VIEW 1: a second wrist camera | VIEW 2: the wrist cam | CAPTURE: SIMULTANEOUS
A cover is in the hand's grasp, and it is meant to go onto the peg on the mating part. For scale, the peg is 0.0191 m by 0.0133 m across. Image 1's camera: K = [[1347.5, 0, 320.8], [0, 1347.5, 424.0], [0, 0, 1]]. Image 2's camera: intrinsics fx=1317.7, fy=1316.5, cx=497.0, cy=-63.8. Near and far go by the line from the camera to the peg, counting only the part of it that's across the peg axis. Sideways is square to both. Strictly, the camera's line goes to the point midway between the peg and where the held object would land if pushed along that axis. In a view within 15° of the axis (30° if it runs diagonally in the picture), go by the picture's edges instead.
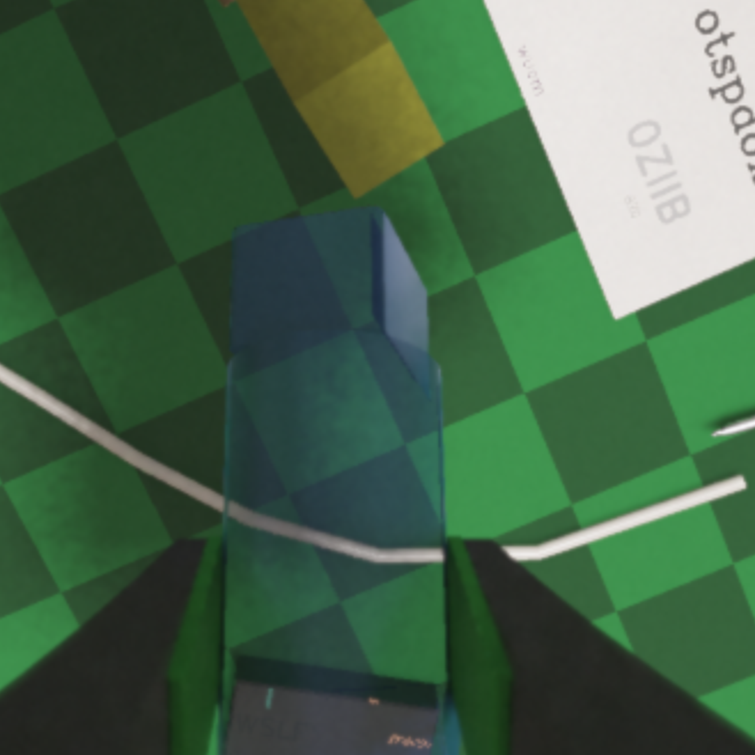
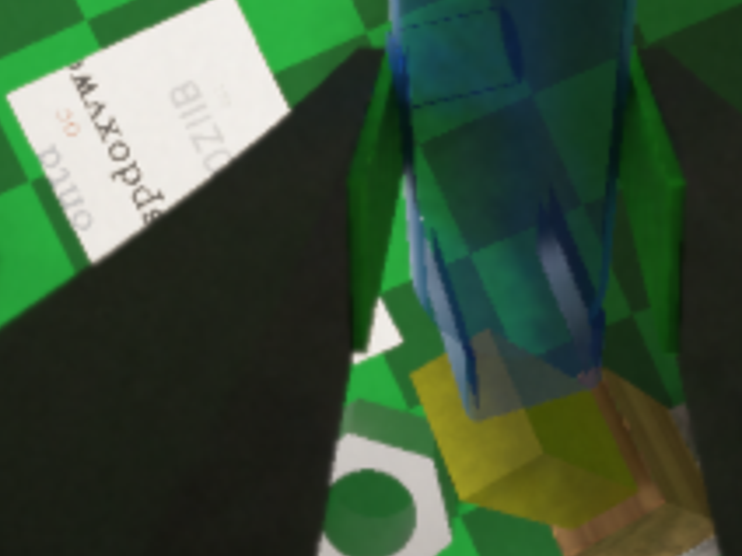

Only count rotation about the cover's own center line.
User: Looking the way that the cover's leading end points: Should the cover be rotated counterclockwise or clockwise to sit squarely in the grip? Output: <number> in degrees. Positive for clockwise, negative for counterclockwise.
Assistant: +17
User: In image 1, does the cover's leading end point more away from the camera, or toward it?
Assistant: Away
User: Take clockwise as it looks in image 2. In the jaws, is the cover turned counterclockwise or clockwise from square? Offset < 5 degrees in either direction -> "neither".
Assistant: Counterclockwise
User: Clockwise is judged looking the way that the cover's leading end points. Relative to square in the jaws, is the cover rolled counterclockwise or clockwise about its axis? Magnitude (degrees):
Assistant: 17 degrees counterclockwise
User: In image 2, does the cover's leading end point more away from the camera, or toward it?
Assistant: Away
